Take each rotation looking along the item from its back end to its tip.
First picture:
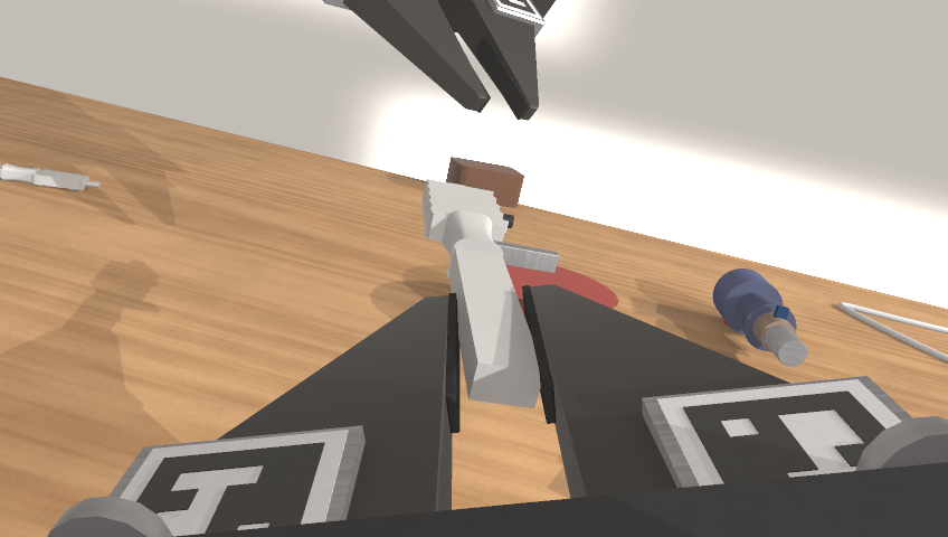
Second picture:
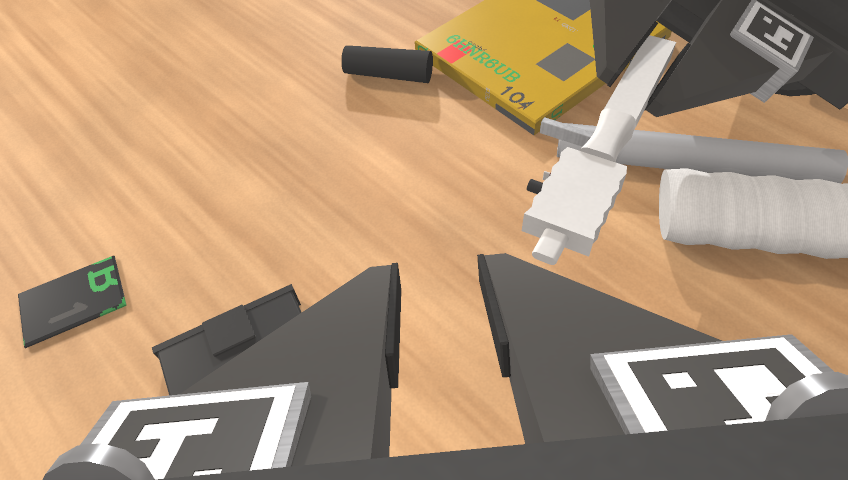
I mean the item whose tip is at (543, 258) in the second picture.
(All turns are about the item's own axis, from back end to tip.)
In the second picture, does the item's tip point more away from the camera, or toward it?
toward

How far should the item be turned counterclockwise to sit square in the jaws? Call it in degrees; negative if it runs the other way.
18.5

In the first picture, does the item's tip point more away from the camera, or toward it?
away
